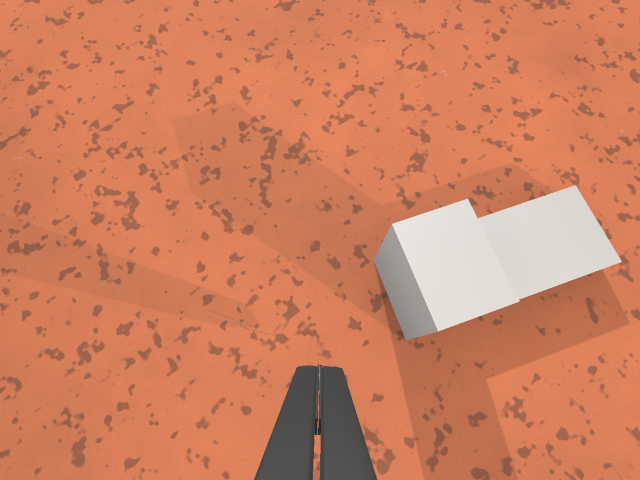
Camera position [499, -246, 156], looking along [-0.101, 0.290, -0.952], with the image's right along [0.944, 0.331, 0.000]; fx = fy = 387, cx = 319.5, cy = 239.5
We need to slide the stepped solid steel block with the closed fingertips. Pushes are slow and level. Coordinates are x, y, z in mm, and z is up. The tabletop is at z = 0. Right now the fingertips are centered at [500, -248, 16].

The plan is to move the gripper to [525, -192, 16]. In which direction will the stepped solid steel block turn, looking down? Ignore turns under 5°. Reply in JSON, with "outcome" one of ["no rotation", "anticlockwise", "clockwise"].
{"outcome": "clockwise"}

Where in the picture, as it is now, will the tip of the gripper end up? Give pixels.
[432, 248]

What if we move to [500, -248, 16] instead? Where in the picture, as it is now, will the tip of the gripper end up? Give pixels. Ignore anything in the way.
[319, 372]

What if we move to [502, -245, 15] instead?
[329, 366]

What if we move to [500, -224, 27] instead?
[343, 301]

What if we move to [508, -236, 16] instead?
[353, 345]

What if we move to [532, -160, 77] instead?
[557, 74]

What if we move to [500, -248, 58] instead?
[319, 375]
